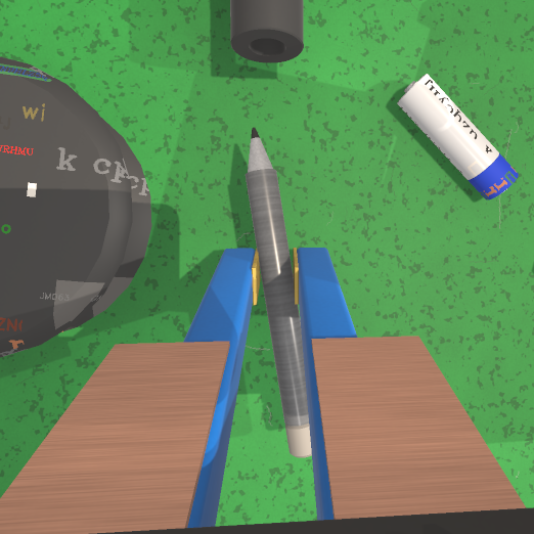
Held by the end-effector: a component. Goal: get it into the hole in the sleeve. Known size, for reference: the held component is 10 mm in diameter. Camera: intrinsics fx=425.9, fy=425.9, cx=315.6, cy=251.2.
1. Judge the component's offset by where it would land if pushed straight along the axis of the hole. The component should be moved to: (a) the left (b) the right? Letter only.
b
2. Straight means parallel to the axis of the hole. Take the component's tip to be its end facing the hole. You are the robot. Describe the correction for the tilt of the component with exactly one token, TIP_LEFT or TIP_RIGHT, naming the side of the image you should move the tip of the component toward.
TIP_RIGHT
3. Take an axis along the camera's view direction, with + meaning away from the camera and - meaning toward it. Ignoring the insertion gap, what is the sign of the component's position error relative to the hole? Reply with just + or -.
+
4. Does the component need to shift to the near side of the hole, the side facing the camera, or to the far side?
near
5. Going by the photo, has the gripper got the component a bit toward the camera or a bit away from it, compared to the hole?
A bit away from the camera, 4.0 mm.
